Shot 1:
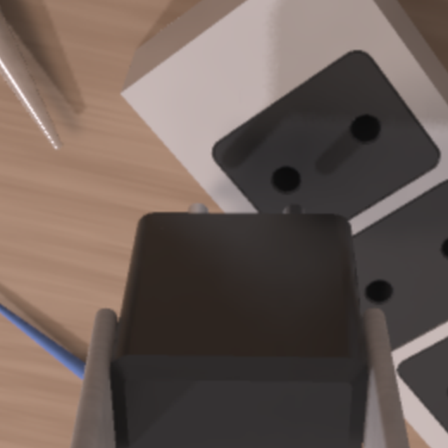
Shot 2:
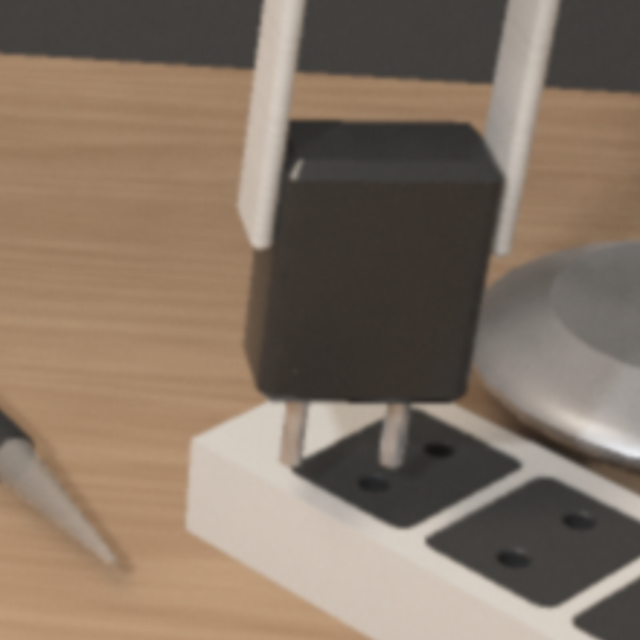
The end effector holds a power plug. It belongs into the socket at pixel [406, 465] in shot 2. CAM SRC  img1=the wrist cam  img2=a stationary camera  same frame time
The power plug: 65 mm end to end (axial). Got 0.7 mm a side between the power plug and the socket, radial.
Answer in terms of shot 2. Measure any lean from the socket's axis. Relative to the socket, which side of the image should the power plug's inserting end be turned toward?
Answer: Right
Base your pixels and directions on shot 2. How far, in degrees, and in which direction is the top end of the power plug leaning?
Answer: 2° to the right
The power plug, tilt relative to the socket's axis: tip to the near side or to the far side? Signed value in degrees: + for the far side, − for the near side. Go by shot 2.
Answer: -1
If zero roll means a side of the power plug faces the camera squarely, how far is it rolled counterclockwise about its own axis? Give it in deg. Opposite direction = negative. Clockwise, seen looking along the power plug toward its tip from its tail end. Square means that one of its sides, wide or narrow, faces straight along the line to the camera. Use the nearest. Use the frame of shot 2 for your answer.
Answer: 15
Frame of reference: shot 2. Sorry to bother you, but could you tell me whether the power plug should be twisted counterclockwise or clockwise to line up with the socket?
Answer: Counterclockwise
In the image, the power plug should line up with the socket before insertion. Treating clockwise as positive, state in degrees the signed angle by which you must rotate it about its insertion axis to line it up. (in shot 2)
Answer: -38°
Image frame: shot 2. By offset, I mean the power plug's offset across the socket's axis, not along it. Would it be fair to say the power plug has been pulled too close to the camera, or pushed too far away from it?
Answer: pulled
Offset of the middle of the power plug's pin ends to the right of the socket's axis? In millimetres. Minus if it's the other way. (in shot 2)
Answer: -12.5
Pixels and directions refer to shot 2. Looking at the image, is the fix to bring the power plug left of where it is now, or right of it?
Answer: The fix is to bring it right.
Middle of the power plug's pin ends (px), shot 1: (246, 211)
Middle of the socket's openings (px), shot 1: (325, 155)
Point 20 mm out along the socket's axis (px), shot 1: (325, 206)
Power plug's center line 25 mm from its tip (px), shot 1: (243, 280)
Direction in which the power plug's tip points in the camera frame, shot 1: [0.02, -0.58, 0.81]
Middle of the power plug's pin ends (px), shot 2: (339, 463)
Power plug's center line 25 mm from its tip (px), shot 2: (356, 345)
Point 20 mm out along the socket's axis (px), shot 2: (417, 375)
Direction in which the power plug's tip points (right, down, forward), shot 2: [-0.03, 0.84, 0.54]
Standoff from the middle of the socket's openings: 7.0 mm
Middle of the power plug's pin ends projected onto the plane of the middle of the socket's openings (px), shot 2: (336, 494)
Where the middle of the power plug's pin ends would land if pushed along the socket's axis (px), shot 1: (248, 194)
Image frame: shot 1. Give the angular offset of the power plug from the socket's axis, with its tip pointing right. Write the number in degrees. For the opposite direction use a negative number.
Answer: -2
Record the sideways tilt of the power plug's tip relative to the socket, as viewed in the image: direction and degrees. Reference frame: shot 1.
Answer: Left, 2°
